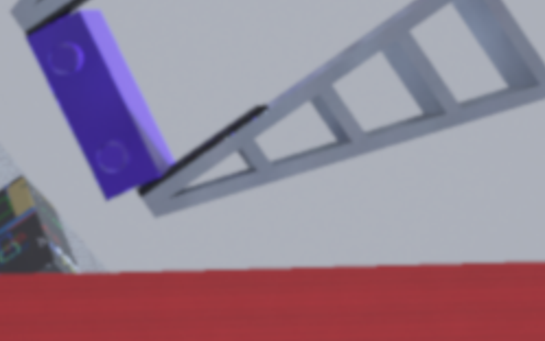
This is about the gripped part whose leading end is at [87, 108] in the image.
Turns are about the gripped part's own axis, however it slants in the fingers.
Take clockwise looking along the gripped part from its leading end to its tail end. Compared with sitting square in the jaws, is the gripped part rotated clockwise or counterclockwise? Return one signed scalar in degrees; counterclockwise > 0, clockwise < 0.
-9
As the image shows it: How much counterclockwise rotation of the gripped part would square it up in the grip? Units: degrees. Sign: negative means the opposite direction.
9
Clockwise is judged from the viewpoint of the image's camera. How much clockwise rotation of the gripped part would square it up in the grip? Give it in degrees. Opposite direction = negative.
-9
